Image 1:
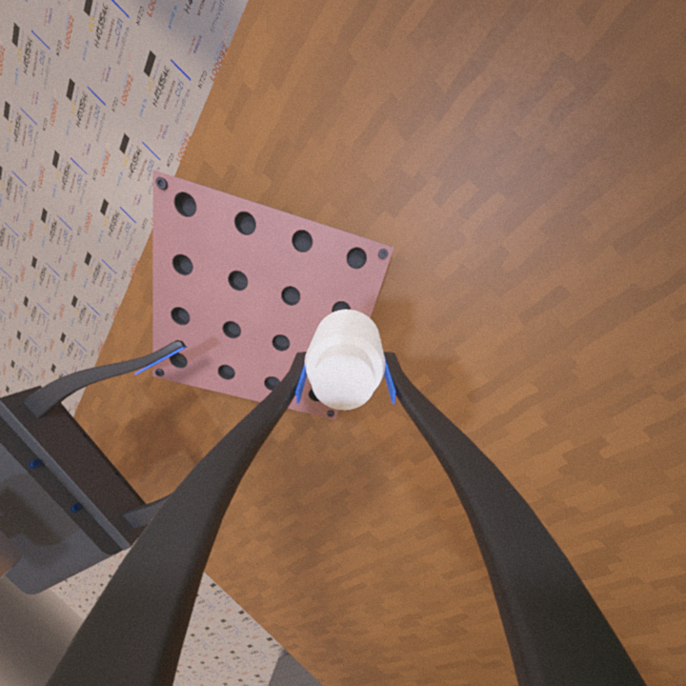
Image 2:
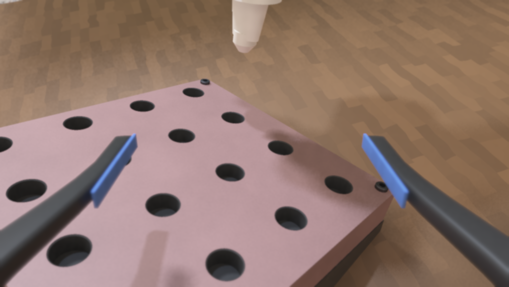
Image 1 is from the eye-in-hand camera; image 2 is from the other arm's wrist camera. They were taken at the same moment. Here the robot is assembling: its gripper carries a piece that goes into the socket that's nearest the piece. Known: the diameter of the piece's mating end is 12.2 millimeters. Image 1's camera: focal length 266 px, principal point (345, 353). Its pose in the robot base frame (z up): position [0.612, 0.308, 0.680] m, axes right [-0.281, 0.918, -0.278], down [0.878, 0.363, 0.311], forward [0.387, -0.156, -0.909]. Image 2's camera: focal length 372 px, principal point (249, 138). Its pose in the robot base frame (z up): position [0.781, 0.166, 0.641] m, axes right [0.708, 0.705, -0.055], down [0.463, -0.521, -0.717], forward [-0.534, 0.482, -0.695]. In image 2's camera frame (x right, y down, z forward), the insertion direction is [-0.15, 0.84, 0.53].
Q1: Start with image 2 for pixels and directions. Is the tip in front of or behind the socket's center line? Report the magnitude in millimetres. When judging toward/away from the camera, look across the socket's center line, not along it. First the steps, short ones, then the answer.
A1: Image 2: tip at (243, 50), socket at (233, 117)
Image 1: tip at (349, 323), socket at (341, 310)
Let g be the gap along the axis, d the offset away from image 2's camera, and s the offset to the right in image 2
s ≈ 0.3 mm
In image 2 it looks 35.1 mm out along the axis: 0.88 g + 0.48 d = 35.1
In image 1 it looks 4.8 mm across the axis (right is positive): 0.87 d + 0.5 s = 4.8
Solving: g = 37.0 mm, d = 5.3 mm
Final answer: 5.3 mm behind
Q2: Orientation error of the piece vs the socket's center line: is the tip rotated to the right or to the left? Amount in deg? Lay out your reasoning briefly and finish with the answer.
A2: Tip at (243, 50)
20 mm back along its center line: (248, 12)
If it were straight, that would be at (249, 11)
The difference has a component of 0.8 px to the left
At about 2.04 px/mm, that's 0.8 / 2.04 = 0.4 mm
Its tail end leans asin(0.4 / 20) = 1° that way, so its tip points to the right
Final answer: 1° right
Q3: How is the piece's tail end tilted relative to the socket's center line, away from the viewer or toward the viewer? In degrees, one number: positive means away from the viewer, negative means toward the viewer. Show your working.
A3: If it were straight, the piece would be seen about 71° from end-on
It's seen about 69° from end-on
Its tail end leans 71 - 69 = 2° toward the viewer, so its tip points away from the viewer
Final answer: -2
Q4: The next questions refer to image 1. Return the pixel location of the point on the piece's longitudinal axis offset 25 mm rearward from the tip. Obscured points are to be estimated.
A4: (347, 339)
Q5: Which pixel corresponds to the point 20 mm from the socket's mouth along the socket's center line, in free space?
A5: (340, 318)
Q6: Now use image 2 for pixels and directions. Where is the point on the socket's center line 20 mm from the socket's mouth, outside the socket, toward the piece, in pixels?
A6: (237, 84)
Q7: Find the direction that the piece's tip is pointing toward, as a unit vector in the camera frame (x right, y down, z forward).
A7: [-0.13, 0.82, 0.56]
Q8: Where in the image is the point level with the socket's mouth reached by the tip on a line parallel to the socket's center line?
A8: (234, 113)
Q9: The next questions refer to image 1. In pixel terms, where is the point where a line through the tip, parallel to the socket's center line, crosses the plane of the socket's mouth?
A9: (348, 307)
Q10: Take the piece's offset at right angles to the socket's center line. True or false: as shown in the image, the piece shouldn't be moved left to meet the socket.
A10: False
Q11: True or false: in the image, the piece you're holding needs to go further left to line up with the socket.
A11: True
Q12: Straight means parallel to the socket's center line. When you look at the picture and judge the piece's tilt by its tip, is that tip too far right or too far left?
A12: The tip is too far right.
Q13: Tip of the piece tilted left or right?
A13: Right
